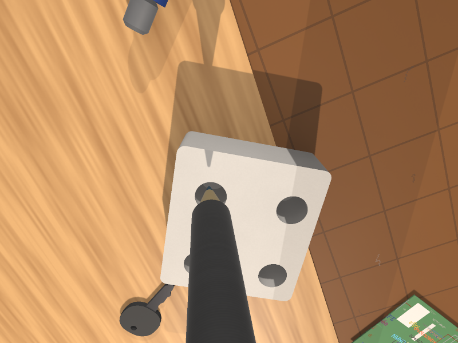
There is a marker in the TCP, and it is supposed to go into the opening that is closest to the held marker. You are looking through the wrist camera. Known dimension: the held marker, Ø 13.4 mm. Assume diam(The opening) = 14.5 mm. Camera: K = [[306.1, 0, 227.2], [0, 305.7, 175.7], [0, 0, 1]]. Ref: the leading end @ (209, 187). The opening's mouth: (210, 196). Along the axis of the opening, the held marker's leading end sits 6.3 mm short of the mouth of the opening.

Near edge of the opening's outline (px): (212, 182)
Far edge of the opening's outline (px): (208, 210)
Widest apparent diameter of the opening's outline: 32 px
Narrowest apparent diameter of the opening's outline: 29 px
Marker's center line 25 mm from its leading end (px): (211, 216)
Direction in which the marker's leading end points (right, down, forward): [-0.09, -0.36, 0.93]
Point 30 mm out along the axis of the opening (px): (206, 232)

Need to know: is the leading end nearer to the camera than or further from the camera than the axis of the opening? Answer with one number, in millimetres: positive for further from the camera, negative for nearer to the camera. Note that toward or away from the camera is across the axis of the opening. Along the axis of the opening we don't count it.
-7
